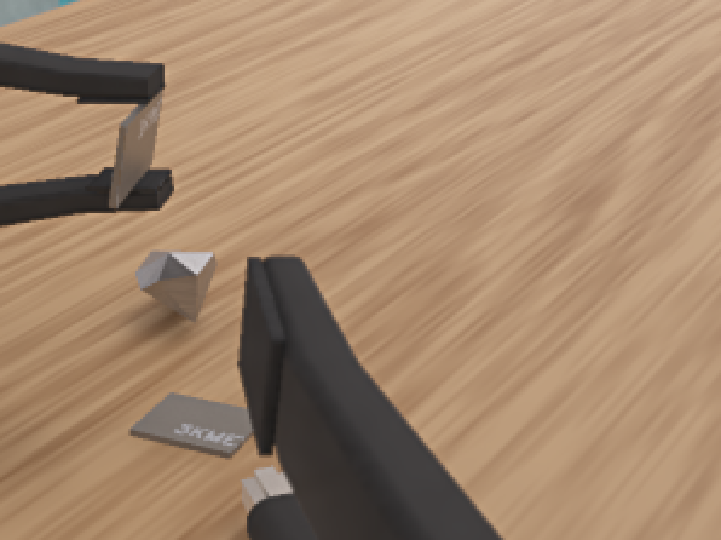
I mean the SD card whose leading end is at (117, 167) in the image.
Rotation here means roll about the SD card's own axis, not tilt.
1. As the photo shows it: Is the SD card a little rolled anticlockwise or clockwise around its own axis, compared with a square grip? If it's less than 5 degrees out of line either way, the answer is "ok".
Clockwise
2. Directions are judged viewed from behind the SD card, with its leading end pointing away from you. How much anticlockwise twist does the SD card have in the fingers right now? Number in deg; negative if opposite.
14
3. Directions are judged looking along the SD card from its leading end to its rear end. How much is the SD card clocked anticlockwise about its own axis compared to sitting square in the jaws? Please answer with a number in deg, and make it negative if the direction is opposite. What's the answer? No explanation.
-14
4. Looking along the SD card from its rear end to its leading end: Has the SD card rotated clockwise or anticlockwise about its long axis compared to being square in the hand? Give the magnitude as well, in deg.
14 degrees anticlockwise
